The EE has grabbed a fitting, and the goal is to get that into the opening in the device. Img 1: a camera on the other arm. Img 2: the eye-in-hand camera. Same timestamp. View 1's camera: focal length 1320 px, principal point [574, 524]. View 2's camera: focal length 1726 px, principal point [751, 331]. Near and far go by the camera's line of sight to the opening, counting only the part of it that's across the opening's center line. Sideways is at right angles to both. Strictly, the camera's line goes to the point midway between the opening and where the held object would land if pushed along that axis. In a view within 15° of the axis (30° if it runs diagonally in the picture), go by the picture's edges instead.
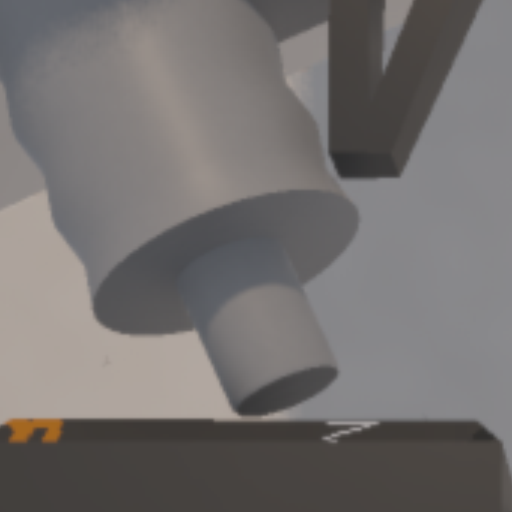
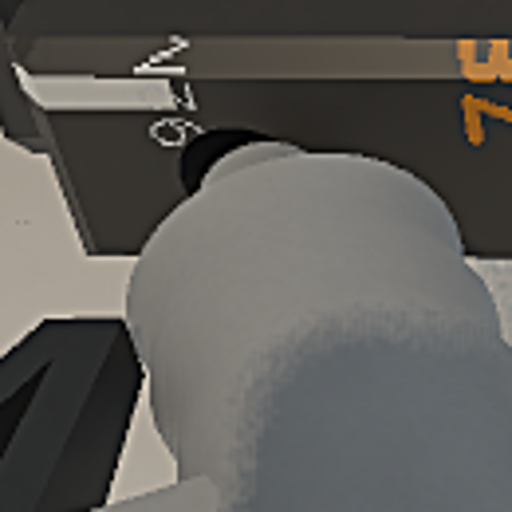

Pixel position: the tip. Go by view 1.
[288, 392]
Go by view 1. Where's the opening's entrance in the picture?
[322, 443]
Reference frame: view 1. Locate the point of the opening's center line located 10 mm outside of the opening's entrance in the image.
[325, 316]
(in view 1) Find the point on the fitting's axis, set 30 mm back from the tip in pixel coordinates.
[131, 51]
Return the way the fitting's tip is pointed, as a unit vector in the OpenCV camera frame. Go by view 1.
[0.43, 0.90, -0.11]
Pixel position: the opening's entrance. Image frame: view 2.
[245, 179]
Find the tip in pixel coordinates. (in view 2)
[262, 192]
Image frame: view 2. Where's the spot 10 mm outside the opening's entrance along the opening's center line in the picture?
[211, 277]
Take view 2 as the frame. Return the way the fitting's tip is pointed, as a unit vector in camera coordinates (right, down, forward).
[-0.41, -0.64, 0.65]
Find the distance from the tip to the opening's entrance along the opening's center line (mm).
3.5 mm
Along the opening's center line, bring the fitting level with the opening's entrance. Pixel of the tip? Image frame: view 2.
[273, 158]
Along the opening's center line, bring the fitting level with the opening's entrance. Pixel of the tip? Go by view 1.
[286, 438]
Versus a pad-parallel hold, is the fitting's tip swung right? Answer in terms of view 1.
Yes
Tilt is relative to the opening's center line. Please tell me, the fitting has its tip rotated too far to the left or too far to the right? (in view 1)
Too far to the right.
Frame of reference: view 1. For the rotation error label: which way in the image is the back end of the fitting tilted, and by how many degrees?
Left, 25°
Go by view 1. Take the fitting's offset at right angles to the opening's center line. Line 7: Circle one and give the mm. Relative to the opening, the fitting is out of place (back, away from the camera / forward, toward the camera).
Forward, toward the camera, 1.4 mm
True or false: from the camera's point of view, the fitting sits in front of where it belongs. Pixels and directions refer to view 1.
True
